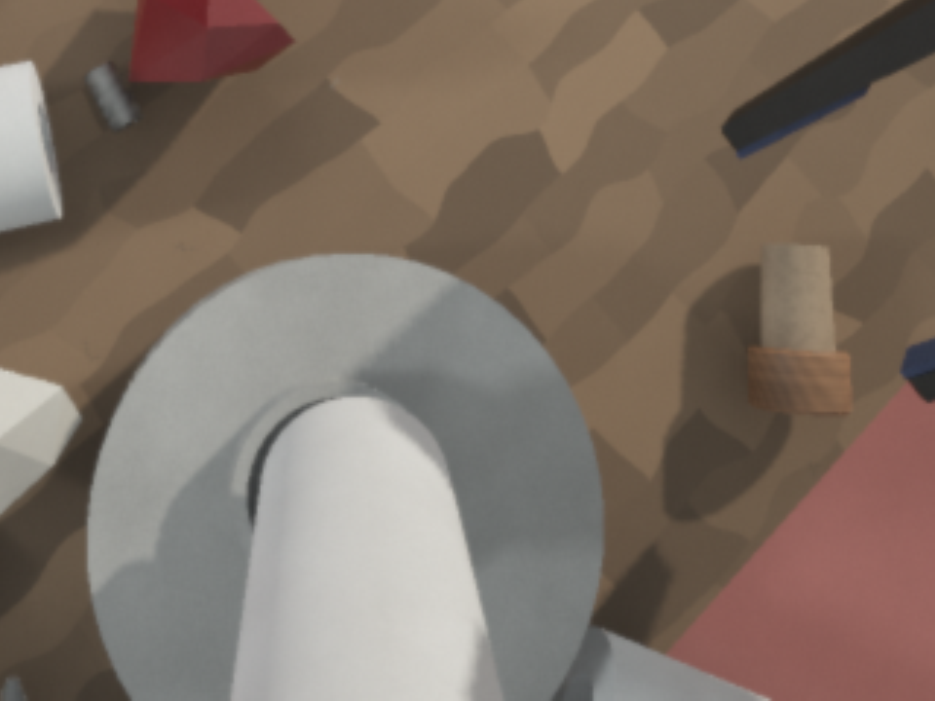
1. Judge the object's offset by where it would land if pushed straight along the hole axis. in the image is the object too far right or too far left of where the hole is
too far right

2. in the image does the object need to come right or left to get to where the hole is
left

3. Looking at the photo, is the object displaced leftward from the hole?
No

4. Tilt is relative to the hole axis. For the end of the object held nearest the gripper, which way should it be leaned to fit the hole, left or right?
right

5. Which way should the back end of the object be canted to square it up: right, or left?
It should be canted right.

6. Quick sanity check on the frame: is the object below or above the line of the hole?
Above

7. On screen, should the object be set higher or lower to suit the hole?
lower

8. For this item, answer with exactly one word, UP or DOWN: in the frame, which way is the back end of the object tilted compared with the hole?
DOWN

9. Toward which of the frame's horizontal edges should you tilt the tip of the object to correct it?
Toward the bottom edge
